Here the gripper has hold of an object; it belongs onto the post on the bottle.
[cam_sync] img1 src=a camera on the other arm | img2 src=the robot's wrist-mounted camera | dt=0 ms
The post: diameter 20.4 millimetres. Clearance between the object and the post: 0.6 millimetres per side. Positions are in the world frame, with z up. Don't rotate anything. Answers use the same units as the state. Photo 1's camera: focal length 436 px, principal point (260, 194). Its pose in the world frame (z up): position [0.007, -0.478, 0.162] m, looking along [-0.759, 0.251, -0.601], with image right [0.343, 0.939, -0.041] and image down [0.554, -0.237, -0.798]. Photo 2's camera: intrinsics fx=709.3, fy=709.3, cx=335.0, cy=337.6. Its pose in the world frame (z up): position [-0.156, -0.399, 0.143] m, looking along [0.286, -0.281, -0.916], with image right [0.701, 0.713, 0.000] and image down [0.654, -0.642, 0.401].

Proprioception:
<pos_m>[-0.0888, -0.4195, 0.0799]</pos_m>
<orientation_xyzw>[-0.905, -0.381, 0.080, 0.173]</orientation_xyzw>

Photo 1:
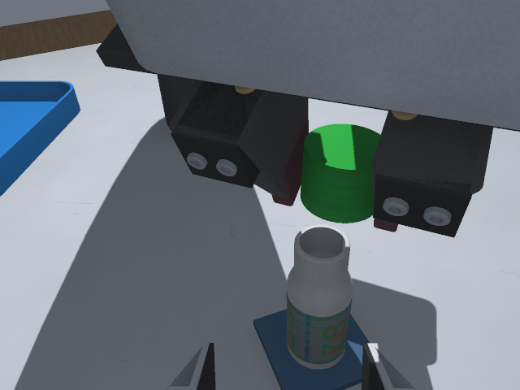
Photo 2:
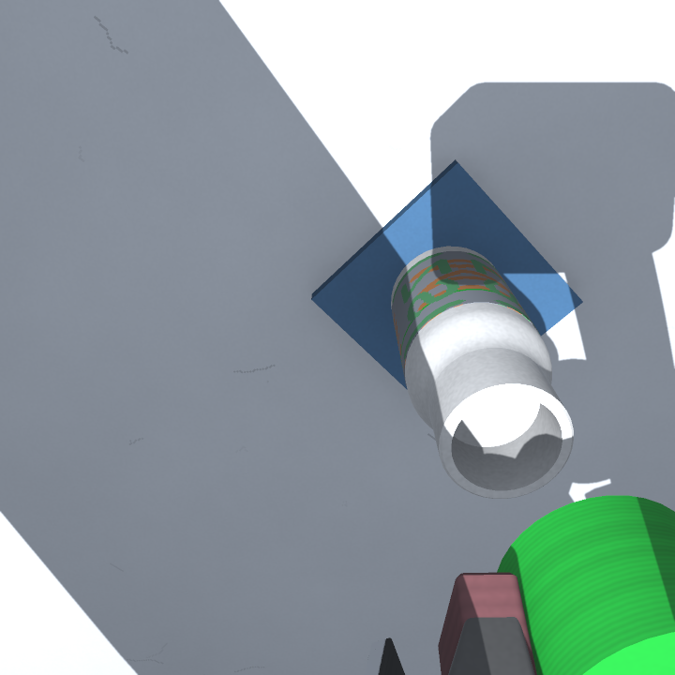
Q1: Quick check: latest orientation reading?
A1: [-0.905, -0.381, 0.080, 0.173]
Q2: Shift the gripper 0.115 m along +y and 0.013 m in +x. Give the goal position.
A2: [-0.0758, -0.3045, 0.0799]
